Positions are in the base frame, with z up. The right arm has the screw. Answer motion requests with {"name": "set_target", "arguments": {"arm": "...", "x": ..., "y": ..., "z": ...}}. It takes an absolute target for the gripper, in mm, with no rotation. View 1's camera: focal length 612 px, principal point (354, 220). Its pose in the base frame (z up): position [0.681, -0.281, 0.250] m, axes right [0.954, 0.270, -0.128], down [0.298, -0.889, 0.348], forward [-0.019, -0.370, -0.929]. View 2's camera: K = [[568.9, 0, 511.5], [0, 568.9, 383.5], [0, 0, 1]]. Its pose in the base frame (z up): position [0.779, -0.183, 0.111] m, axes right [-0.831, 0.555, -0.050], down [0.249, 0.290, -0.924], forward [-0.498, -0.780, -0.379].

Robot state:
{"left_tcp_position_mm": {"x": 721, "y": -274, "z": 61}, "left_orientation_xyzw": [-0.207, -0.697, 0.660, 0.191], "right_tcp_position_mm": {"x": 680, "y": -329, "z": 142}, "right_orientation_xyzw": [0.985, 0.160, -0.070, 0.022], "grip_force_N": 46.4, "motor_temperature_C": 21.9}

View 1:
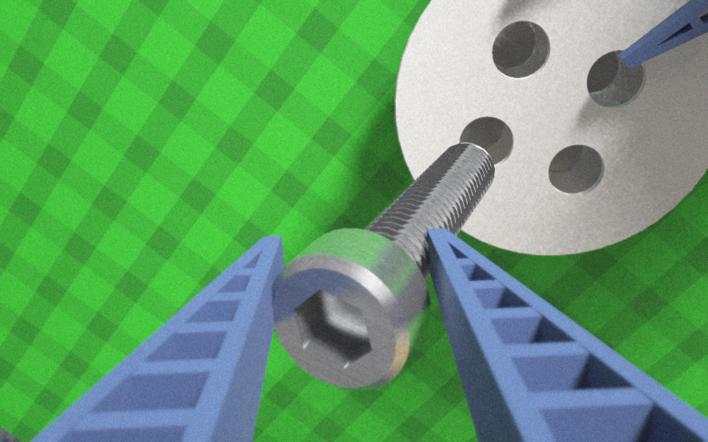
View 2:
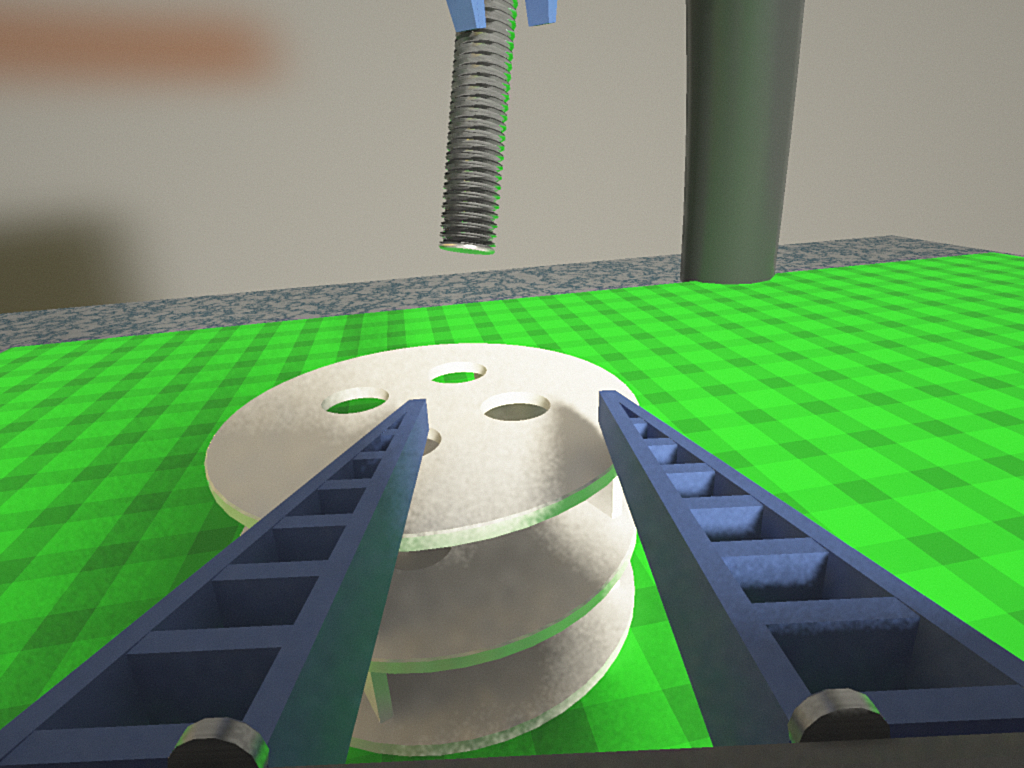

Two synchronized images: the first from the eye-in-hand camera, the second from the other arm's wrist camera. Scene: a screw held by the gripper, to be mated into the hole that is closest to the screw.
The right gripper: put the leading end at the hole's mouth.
{"name": "set_target", "arguments": {"arm": "right", "x": 687, "y": -327, "z": 109}}
